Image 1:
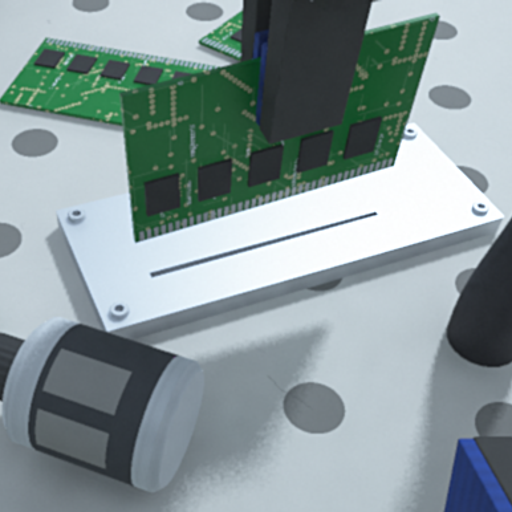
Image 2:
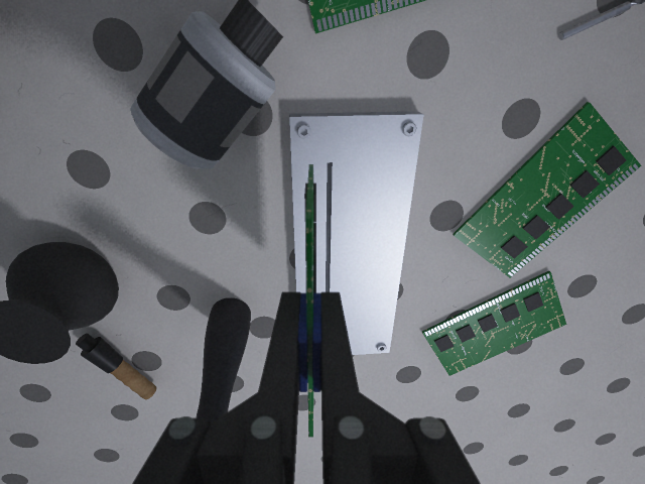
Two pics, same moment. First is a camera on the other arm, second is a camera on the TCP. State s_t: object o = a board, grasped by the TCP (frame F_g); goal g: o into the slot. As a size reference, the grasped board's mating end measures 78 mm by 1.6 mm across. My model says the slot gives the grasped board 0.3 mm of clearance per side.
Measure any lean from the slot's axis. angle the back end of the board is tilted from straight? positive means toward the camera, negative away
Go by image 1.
+6°
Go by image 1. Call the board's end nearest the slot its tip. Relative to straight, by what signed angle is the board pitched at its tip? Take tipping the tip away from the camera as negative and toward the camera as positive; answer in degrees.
-6°
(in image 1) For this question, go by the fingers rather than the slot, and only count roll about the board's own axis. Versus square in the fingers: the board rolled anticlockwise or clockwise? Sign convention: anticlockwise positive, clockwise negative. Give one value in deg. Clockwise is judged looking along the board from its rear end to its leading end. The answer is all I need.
0
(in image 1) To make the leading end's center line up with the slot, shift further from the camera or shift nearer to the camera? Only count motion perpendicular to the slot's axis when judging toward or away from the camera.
Further
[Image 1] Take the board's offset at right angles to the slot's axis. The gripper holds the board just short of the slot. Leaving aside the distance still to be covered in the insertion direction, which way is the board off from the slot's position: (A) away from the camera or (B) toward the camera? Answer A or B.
B
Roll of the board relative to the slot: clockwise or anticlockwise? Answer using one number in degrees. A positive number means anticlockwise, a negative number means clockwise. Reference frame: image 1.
0
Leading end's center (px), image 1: [268, 202]
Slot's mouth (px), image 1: [268, 242]
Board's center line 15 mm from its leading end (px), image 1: [273, 161]
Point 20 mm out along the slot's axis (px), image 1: [275, 193]
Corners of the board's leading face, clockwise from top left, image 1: [139, 237], [386, 164], [389, 168], [141, 242]
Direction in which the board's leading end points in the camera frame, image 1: [0.00, 0.55, 0.83]
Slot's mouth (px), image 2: [328, 243]
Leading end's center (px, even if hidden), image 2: [311, 261]
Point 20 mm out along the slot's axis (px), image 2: [333, 266]
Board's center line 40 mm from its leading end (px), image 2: [310, 329]
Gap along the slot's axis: 0.0270 m
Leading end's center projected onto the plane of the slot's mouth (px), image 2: [307, 230]
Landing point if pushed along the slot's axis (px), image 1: [259, 270]
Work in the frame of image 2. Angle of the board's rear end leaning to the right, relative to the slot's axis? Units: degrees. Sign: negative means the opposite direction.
-4
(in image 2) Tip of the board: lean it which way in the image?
Left
